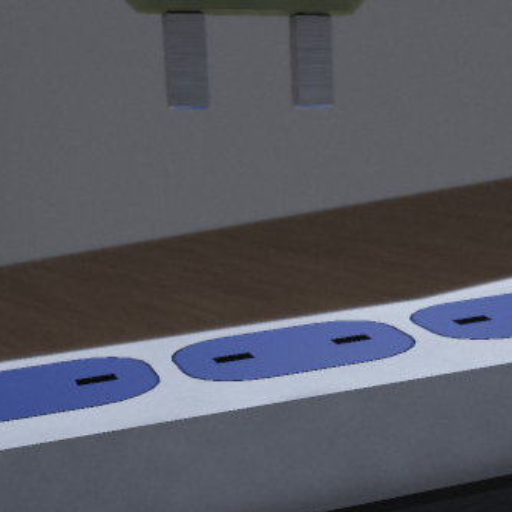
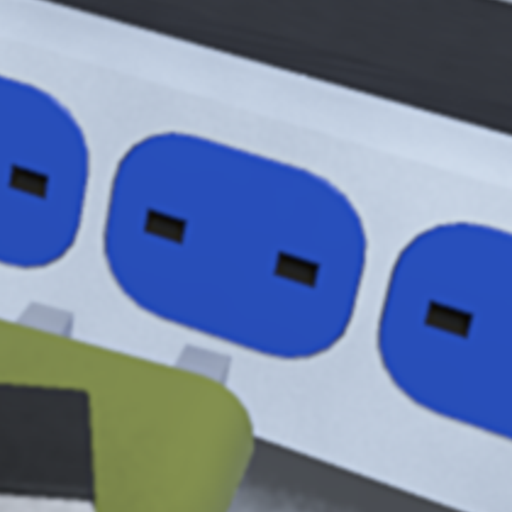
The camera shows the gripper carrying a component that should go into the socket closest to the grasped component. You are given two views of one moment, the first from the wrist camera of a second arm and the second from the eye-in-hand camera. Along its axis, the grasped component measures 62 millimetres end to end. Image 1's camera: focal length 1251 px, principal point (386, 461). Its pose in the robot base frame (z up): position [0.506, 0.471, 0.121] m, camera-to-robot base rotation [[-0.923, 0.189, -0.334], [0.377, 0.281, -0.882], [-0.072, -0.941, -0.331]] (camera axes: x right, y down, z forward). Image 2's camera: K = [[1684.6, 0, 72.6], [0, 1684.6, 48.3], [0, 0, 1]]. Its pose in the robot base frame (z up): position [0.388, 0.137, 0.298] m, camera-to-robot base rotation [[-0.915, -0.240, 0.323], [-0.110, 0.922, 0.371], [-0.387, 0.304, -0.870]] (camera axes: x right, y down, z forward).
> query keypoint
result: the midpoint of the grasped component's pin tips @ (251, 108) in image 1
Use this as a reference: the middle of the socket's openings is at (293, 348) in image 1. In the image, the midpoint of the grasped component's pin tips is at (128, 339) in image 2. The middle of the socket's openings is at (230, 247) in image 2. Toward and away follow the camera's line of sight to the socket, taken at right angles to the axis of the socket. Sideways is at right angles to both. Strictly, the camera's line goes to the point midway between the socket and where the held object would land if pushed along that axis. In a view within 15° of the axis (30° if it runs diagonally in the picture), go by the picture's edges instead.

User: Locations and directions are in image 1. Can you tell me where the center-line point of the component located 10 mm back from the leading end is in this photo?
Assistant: (249, 46)

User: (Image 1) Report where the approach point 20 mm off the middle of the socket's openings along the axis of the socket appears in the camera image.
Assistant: (281, 236)

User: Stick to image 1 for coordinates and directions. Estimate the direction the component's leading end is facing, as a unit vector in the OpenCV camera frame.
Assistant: [0.02, 0.97, 0.26]

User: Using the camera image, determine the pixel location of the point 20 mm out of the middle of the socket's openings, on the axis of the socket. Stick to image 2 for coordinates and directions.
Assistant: (188, 303)

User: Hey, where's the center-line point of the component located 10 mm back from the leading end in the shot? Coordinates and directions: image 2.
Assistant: (107, 373)

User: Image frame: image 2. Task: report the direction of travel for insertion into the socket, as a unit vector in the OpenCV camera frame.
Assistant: [0.39, -0.30, 0.87]

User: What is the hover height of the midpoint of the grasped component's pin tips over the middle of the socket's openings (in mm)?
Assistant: 41.4

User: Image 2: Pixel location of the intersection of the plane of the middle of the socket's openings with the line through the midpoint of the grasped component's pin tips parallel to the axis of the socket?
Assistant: (223, 219)

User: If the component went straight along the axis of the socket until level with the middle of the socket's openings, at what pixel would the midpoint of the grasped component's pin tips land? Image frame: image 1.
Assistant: (276, 344)

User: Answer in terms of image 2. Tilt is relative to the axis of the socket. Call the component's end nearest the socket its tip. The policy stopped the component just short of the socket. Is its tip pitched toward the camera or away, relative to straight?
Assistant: Its tip is pitched away from the camera.

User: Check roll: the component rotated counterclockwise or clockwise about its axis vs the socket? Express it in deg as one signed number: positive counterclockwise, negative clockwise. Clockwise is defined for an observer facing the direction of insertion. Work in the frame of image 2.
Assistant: 2

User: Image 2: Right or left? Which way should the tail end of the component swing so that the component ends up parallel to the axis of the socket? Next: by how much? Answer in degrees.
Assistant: 3° left

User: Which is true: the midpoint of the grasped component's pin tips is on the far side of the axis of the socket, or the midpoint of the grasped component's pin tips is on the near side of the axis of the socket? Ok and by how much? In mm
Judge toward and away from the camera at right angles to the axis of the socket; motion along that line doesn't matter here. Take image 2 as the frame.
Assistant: 3.4 mm to the near side

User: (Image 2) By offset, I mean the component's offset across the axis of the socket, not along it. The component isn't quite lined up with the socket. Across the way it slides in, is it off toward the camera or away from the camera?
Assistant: toward

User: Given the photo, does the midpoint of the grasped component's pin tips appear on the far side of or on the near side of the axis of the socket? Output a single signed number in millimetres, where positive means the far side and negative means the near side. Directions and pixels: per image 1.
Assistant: 3.8
